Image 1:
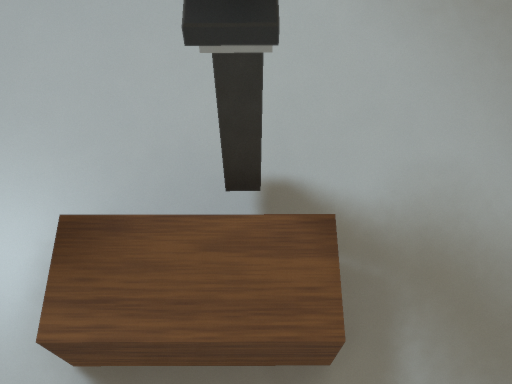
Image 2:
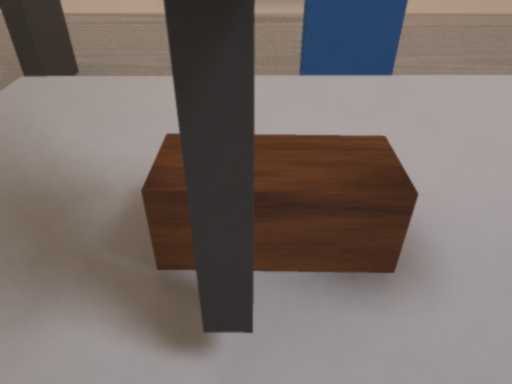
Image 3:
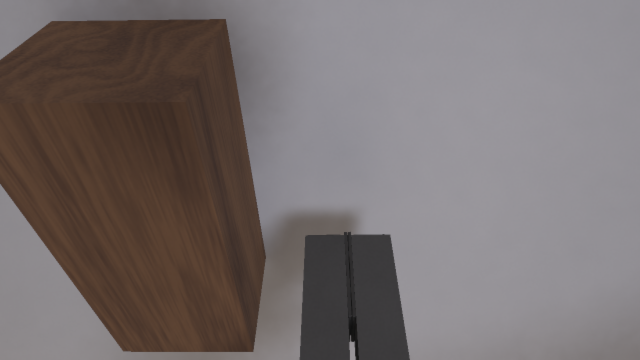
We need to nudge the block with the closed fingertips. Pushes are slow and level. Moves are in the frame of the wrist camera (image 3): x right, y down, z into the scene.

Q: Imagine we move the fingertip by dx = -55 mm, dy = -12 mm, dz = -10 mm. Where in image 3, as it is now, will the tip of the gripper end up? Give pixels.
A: [173, 213]

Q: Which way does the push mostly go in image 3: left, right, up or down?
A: left

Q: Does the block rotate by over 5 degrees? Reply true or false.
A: false

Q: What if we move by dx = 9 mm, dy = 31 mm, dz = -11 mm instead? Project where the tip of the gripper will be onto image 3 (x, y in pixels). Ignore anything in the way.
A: [379, 351]

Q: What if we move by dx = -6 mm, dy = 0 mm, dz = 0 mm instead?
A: [330, 245]

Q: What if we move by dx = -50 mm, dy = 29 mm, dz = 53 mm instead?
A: [232, 290]

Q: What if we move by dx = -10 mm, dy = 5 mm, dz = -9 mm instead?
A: [317, 265]

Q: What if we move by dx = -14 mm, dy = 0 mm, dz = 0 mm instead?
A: [306, 245]

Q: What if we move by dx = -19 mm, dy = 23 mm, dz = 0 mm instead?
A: [291, 315]
